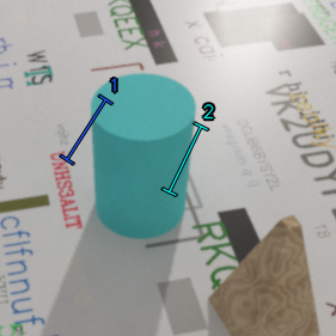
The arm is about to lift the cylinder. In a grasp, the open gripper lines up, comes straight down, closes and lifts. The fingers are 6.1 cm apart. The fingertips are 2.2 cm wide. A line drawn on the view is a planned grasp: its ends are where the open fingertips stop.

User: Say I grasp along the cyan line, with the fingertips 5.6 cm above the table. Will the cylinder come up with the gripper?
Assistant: No.
